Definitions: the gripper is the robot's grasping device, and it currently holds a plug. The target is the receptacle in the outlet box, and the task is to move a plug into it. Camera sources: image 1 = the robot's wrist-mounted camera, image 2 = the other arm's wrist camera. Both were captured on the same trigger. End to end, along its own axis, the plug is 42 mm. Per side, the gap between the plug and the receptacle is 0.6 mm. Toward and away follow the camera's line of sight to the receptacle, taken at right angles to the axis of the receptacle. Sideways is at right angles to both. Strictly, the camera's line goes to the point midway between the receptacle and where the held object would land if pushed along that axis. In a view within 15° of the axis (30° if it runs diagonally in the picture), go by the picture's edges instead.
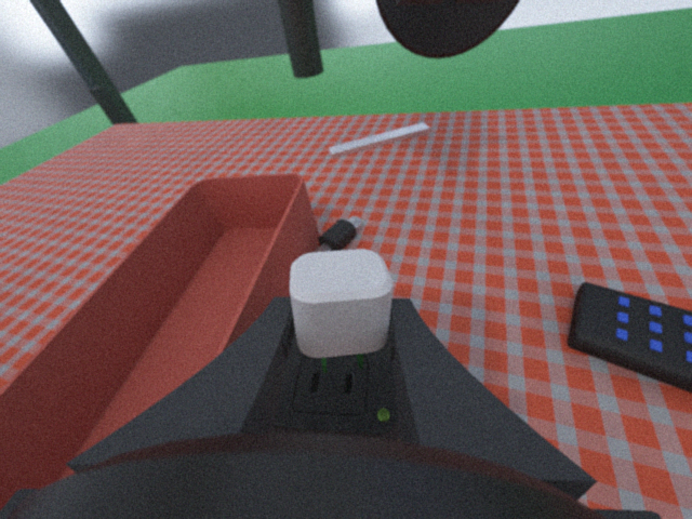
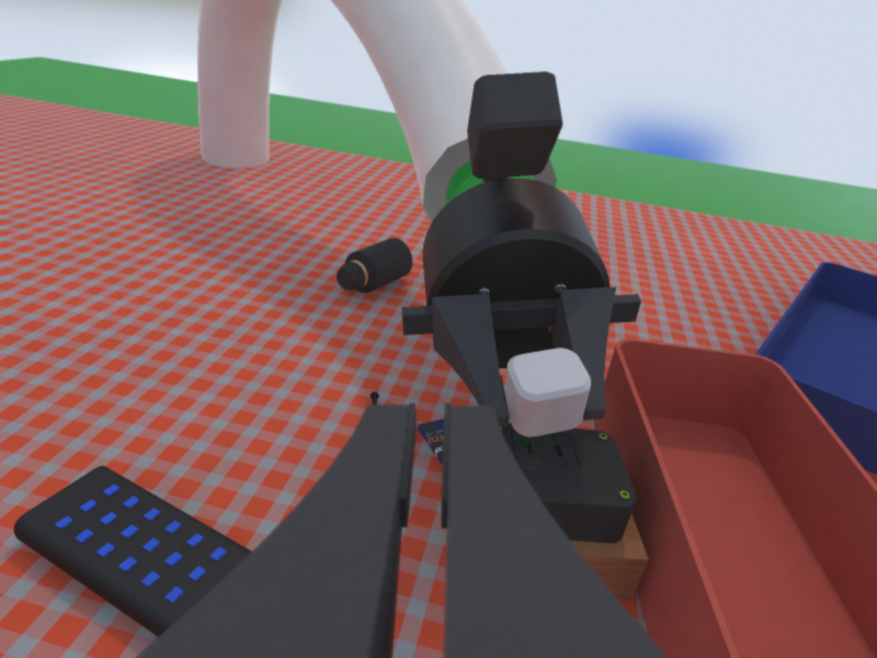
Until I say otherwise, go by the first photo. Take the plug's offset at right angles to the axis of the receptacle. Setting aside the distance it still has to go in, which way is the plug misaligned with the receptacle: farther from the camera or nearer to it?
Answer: Farther
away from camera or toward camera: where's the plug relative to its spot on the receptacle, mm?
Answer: away from camera, 0.7 mm
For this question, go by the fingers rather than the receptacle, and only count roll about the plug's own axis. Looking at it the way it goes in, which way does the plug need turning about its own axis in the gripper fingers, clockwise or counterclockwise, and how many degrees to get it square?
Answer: 9° clockwise
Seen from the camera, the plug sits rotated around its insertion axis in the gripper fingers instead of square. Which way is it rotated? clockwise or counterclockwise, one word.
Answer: counterclockwise
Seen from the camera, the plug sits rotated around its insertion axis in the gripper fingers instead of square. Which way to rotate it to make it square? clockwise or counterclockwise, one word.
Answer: clockwise
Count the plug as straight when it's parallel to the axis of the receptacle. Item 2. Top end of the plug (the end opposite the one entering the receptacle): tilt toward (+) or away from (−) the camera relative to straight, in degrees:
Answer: -9°
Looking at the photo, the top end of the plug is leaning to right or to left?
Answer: right
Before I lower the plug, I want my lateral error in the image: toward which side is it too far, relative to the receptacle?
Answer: The right.
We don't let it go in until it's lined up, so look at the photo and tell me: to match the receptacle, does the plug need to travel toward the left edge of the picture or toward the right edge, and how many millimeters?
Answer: Toward the left edge, 6.1 mm
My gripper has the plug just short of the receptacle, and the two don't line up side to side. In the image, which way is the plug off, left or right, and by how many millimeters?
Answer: Right, 6.1 mm
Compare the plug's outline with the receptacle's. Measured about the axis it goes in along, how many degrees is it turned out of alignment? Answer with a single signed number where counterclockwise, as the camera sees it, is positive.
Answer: +13 degrees
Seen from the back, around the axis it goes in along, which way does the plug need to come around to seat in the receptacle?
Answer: Clockwise
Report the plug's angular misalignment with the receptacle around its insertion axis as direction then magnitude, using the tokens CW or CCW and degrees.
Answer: CCW 13
